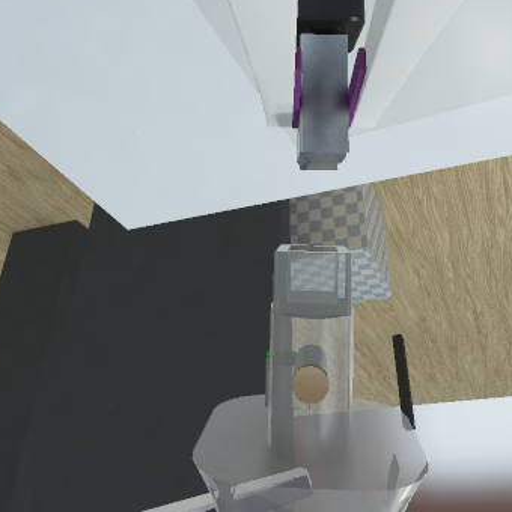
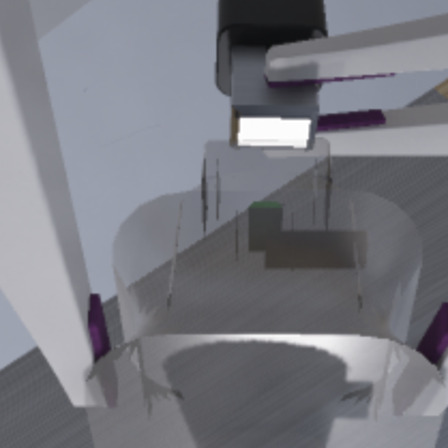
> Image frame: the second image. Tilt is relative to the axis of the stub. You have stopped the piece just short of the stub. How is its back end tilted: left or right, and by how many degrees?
Left, 2°
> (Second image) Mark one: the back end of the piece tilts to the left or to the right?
left
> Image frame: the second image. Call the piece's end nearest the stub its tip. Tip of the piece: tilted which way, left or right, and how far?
2° to the right
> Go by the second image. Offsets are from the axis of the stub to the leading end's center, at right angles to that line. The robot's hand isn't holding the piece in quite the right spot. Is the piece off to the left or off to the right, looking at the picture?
It's off to the left.
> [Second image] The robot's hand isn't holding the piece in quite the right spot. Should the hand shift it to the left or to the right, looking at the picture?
It should shift it to the right.
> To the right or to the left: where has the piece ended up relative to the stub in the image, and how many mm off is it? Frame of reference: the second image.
To the left, 1.9 mm
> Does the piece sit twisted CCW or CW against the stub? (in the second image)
It sits twisted 4° CCW.
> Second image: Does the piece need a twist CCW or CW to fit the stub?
It needs a 4° twist CW.
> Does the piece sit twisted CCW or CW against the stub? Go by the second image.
It sits twisted 4° CCW.
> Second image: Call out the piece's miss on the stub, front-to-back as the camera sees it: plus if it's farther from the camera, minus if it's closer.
-2.0 mm
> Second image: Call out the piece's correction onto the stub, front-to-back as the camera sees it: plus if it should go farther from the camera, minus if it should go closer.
+2.0 mm
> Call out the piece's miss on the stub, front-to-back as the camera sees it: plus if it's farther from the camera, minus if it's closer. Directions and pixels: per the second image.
-2.0 mm
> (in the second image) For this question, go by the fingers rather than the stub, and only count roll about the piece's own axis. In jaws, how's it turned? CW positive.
-4°
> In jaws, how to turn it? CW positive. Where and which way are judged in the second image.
+4°
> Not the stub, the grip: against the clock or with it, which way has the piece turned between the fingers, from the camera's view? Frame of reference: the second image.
against
